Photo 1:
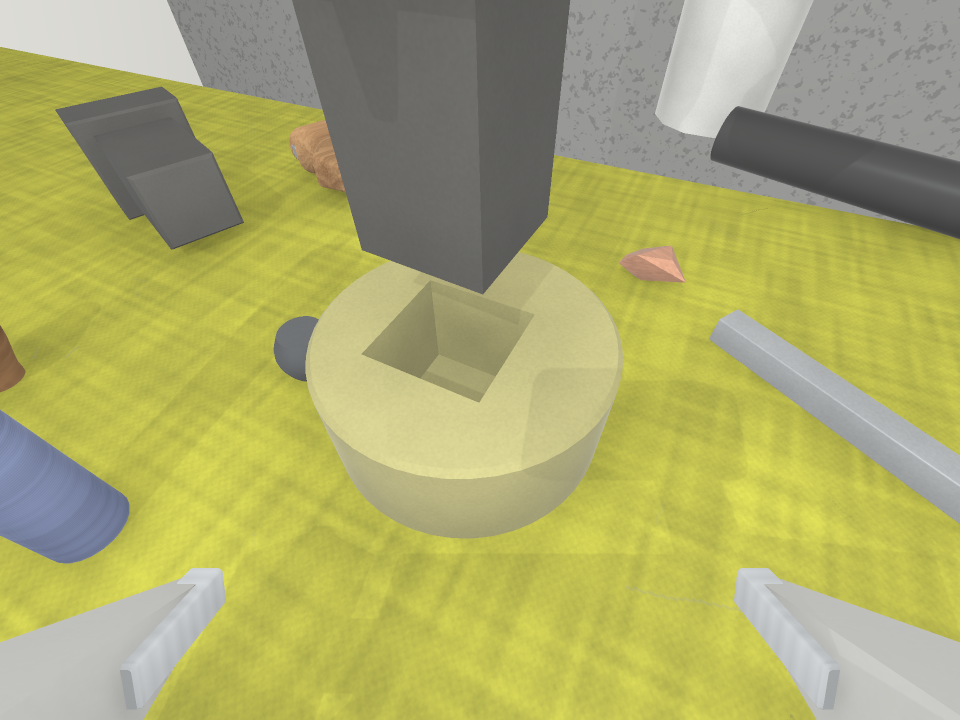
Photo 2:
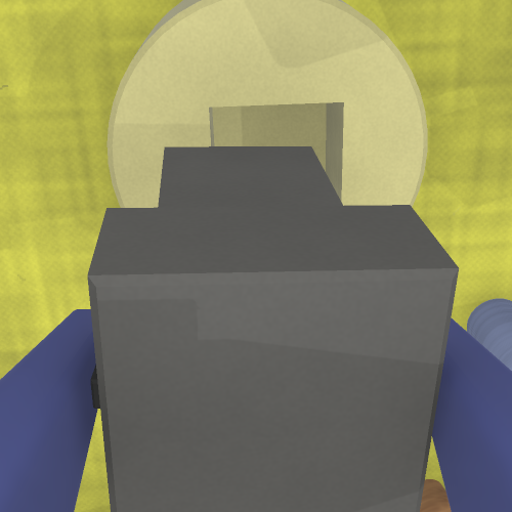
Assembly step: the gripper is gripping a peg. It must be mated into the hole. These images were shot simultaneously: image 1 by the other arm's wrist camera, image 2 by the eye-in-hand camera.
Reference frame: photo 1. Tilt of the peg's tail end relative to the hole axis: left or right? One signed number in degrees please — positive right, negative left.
-1

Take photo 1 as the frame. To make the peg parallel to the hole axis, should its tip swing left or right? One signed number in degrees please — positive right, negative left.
-1

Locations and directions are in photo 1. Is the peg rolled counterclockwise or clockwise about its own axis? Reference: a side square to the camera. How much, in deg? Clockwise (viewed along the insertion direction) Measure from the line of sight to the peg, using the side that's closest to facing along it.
Clockwise, 34°

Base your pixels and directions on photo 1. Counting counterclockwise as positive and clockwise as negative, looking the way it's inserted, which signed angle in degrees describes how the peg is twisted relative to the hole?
-3°

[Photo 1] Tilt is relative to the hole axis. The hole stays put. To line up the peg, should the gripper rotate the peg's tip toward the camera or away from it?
Rotate the tip 2° toward the camera.

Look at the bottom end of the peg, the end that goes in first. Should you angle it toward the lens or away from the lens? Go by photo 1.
toward

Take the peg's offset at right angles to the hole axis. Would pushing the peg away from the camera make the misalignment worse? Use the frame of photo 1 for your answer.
Yes

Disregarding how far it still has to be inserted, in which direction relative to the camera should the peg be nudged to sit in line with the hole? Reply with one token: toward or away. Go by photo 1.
toward
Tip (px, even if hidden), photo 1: (458, 237)
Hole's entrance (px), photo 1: (451, 333)
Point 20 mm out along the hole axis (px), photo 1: (446, 268)
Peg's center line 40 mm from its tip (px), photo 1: (442, 28)
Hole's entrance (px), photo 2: (277, 169)
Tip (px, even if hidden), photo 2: (237, 213)
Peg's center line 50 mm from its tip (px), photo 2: (256, 325)
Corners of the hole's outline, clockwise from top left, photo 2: (208, 107), (343, 102), (340, 227), (216, 232)
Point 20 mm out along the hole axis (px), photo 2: (284, 197)
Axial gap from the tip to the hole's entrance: 21 mm
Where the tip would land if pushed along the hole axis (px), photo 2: (236, 182)
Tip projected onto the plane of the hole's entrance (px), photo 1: (461, 305)
